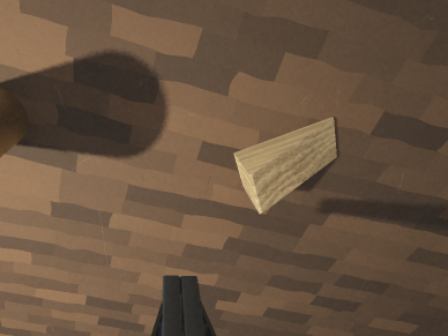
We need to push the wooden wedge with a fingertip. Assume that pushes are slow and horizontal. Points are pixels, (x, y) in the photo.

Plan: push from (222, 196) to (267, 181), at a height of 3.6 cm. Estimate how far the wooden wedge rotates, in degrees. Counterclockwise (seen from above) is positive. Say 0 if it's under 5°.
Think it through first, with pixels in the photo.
In the photo, it goes mostly right.
The center of mass is at (277, 166). Projected to the push's height, it's at (287, 175).
The push's line passes through the center of mass.
Pushing right, through the center of mass, slides it with almost no turn.
Answer: 0
